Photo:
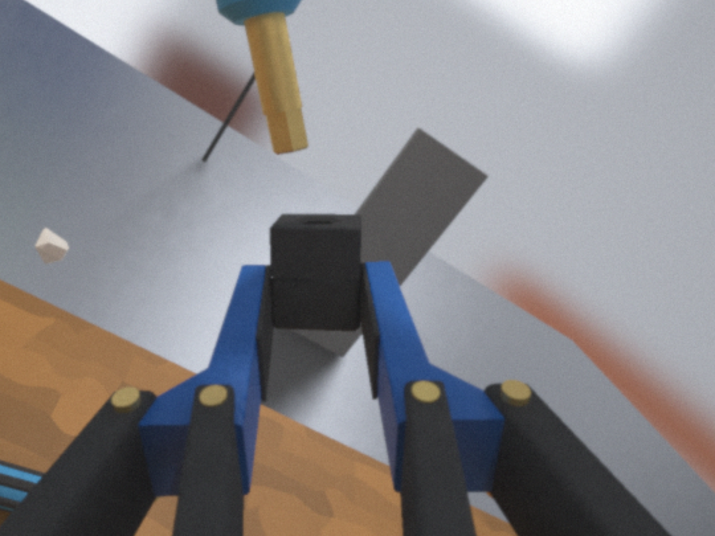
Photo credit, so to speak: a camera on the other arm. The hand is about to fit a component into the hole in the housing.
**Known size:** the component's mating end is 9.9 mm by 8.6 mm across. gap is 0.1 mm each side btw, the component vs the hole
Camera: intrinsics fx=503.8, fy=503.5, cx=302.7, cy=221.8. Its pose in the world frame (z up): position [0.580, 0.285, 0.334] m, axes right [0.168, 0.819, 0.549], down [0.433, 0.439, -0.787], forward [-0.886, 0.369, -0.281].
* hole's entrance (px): (318, 220)
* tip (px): (290, 151)
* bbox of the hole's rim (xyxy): [299, 217, 336, 223]
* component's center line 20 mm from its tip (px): (274, 69)
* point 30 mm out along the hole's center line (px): (317, 104)
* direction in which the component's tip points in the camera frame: [0.19, 0.95, 0.24]
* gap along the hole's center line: 0.0185 m
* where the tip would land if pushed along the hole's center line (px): (291, 223)
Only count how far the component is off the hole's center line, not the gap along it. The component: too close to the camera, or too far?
Too close
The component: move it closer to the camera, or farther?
Farther
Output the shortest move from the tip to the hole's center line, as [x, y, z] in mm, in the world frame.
[-2.2, 6.6, 3.4]
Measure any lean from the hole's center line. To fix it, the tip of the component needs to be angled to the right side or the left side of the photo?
It needs to be angled to the left side.
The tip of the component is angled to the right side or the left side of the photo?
It is angled to the right side.
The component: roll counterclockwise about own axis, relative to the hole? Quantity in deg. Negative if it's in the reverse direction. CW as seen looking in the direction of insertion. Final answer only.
-15
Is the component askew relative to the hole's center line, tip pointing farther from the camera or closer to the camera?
farther
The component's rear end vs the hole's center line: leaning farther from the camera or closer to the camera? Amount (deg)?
3 degrees closer
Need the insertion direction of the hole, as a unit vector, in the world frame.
[0.26, 0.51, -0.82]
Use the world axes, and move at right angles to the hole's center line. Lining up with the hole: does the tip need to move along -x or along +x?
-x
